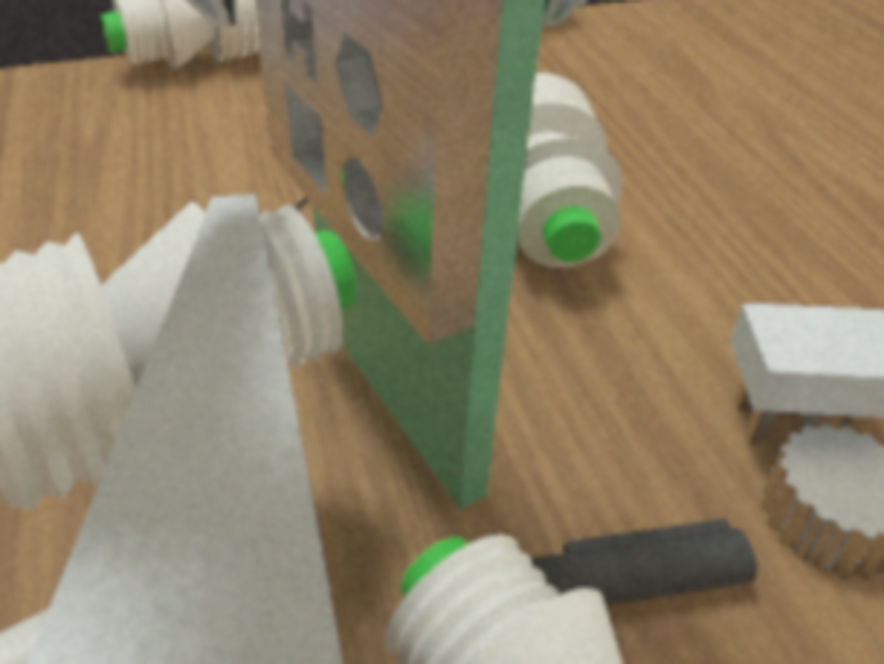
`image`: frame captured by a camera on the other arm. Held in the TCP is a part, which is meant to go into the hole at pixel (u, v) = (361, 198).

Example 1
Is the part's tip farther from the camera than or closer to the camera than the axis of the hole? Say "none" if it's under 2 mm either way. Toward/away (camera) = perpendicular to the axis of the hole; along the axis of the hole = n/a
Farther
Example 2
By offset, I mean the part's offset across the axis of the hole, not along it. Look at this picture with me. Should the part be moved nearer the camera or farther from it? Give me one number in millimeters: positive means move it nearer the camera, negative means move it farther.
+5.9 mm
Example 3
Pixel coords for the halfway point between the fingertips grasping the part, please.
(246, 287)
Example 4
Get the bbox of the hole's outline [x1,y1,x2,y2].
[342, 158, 380, 238]
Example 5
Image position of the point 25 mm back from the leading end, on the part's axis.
(231, 305)
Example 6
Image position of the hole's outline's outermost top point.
(347, 159)
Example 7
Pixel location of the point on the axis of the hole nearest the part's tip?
(329, 208)
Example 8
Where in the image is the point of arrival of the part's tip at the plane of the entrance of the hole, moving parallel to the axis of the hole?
(370, 257)
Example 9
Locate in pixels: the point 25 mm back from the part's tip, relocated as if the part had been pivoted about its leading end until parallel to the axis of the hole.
(231, 305)
